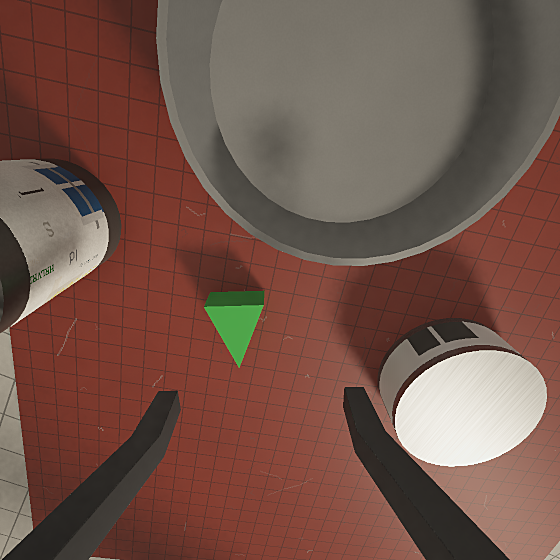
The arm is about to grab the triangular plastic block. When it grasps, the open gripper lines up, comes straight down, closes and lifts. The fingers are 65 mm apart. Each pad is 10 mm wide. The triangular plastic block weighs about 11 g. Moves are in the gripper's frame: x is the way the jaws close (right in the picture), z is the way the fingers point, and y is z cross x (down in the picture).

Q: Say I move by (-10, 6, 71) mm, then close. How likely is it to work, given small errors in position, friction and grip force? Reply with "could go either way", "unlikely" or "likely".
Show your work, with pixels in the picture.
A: Open fingertips: (195, 324) and (303, 322)
Their height above the table: 4 mm
Way in: clear.
The fingers overlap it by 15 mm from their tips.
Width at the pads: 19 mm
Once gripped, the pads press on it about 20° from head-on.
Weight: about 11 g
Center of mass: (237, 319), 6 mm horizontally from the middle of where it's gripped
The pads can hold that.
Answer: likely

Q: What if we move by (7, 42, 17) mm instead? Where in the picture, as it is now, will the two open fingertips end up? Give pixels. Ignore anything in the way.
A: (213, 441) and (344, 438)

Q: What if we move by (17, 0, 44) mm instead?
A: (234, 339) and (359, 337)
